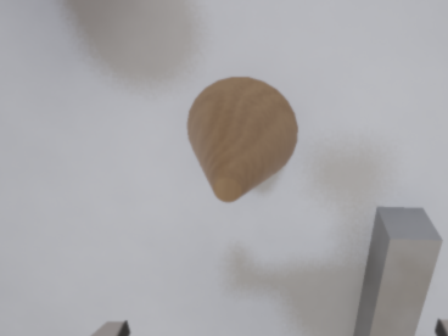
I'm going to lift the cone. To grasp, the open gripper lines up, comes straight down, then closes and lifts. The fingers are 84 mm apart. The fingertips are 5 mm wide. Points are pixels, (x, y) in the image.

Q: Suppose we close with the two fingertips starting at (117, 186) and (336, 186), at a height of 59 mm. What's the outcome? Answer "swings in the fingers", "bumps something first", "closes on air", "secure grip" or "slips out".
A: secure grip
